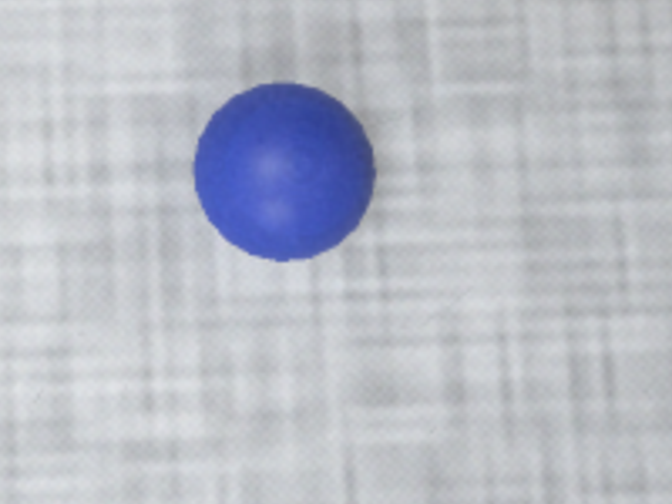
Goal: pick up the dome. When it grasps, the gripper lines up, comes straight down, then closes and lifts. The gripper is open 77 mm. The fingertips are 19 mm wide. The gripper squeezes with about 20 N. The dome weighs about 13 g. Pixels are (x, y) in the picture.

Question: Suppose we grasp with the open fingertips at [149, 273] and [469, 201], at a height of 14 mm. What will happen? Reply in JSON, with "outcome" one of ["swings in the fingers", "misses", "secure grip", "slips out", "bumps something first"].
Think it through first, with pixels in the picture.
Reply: Way in: clear.
The fingers overlap it by 7 mm from their tips.
They meet a corner or a slope.
That's too steep for friction to hold.
Answer: {"outcome": "slips out"}
